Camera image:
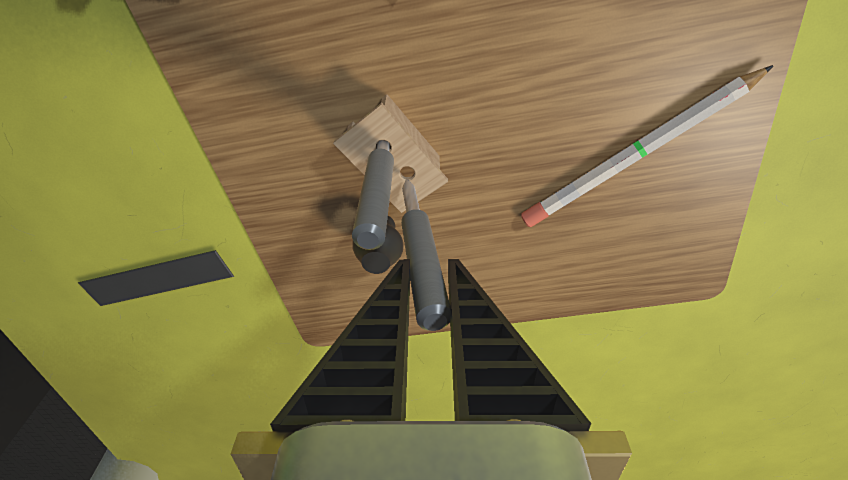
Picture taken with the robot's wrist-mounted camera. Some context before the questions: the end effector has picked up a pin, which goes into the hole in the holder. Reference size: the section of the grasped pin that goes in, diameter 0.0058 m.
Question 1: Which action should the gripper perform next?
Swing the pin's back end 7.1° left and 2.8° away from the camera, pivoting on its leading end. Shift the pin 1.2 mm toward the camera. Then slide it straight in.

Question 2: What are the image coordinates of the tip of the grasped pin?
(406, 179)

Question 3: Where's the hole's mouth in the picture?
(407, 173)

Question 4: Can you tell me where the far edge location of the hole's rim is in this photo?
(406, 179)

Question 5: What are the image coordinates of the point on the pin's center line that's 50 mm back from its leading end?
(418, 239)

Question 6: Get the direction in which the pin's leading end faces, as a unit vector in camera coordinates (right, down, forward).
[-0.12, -0.57, 0.81]

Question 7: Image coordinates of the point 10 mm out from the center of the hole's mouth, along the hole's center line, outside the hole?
(406, 184)

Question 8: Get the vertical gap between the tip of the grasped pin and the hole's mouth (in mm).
3.7 mm

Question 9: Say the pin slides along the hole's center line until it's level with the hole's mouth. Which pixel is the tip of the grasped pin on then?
(407, 175)
